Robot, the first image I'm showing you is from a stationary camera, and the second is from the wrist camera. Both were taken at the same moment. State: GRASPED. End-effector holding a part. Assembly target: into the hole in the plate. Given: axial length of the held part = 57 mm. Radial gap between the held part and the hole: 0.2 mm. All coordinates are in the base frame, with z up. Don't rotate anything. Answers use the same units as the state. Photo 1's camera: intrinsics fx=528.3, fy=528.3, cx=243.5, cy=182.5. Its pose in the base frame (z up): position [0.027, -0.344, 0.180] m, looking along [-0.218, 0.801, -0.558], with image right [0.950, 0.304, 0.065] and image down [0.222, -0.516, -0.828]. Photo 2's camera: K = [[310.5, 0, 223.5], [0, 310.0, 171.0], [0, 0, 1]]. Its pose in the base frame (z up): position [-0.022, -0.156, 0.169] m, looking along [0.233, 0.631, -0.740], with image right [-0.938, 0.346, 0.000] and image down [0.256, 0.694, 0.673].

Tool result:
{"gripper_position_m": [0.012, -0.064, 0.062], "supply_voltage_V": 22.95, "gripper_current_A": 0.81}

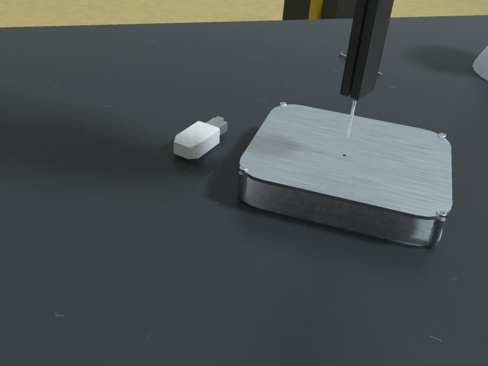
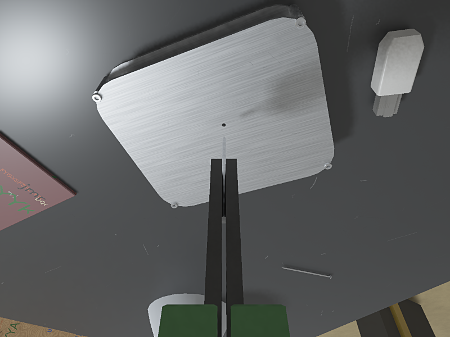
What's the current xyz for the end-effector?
[0.012, -0.064, 0.062]

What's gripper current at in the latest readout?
0.81 A

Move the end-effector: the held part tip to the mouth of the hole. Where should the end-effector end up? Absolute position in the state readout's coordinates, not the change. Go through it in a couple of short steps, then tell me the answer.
Now at [0.012, -0.064, 0.062]
Move by [0.000, 0.000, -0.012]
x: 0.012 + 0.000 = 0.012
y: -0.064 + 0.000 = -0.064
z: 0.062 - 0.012 = 0.050
Answer: [0.012, -0.064, 0.050]
